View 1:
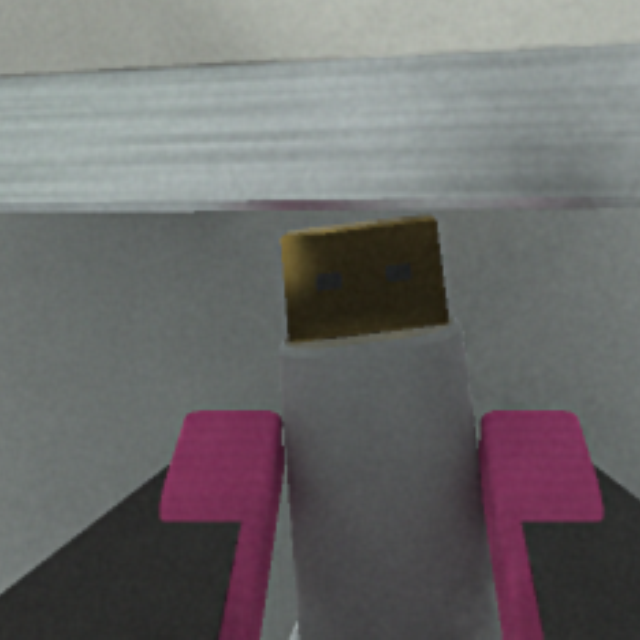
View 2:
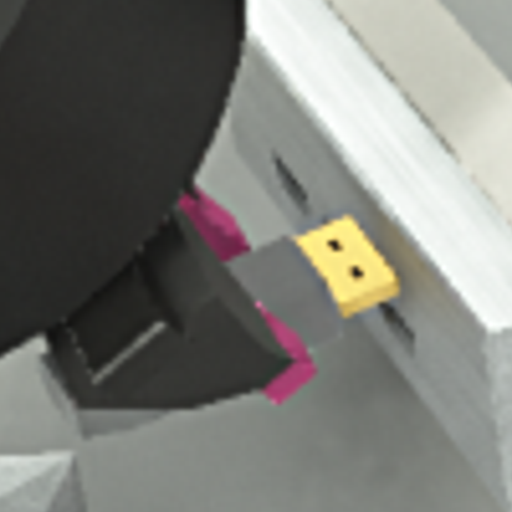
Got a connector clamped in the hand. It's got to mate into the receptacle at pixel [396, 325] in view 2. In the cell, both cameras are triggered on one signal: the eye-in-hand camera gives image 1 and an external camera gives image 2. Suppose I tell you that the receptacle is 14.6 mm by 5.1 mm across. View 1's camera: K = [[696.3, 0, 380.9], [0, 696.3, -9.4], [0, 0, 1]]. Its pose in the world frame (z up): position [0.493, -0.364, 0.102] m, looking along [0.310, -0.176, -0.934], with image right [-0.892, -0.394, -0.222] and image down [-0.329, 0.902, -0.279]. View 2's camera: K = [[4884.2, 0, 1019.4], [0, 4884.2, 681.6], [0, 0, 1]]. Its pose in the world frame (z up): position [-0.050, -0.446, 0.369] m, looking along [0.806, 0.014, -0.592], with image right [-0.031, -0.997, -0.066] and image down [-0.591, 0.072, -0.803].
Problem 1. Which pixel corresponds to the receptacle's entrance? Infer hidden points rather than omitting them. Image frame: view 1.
[382, 207]
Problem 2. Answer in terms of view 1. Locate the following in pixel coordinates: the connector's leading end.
[359, 223]
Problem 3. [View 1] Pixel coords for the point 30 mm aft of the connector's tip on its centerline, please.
[397, 602]
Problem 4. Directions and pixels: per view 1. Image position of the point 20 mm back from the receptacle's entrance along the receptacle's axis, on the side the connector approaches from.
[384, 418]
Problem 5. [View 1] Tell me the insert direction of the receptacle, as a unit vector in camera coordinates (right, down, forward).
[-0.01, -0.96, 0.29]
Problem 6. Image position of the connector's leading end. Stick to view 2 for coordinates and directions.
[376, 258]
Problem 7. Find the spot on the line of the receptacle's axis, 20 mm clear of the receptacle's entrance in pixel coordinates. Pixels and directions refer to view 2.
[255, 368]
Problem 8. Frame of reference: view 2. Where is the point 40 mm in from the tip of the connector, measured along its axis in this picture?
[102, 378]
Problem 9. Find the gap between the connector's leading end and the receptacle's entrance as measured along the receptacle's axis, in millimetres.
1.3 mm
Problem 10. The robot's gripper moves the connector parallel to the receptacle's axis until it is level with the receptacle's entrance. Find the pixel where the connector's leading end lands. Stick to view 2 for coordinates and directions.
[385, 255]
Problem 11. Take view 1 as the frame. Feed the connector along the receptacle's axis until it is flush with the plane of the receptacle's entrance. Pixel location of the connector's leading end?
[359, 208]
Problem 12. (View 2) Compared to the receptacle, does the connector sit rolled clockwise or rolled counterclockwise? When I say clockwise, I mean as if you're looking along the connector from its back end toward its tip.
Clockwise
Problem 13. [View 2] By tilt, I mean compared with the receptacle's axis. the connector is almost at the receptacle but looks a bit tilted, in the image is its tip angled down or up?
its tip is angled up.
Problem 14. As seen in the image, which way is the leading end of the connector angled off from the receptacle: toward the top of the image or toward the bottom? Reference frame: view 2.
top
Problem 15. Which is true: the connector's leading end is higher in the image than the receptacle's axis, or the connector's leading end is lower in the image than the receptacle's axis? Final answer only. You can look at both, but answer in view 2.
Higher
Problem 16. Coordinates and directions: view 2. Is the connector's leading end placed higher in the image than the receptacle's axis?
Yes
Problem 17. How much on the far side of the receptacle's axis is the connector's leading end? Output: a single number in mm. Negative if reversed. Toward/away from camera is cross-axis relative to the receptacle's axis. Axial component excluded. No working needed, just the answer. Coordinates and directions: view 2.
-6.0
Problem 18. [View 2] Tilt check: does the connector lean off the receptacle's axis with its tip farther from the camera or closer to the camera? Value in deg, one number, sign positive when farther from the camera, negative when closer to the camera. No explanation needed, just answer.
2
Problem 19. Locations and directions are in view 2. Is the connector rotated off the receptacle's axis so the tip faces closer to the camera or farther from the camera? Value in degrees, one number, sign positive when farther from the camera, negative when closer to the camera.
2
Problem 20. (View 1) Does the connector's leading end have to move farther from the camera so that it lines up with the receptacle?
Yes
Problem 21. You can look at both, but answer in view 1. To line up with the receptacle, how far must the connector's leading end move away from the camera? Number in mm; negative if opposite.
10.7
